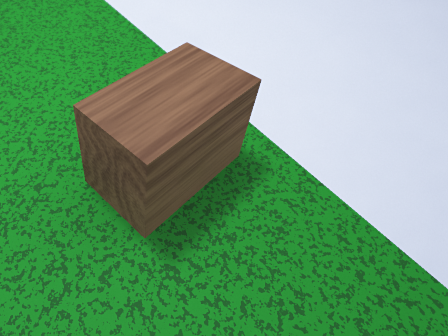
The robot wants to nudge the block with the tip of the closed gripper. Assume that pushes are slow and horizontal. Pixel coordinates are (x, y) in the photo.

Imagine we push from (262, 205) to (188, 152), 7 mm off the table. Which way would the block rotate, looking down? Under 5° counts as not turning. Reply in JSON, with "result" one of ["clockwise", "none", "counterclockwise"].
{"result": "counterclockwise"}
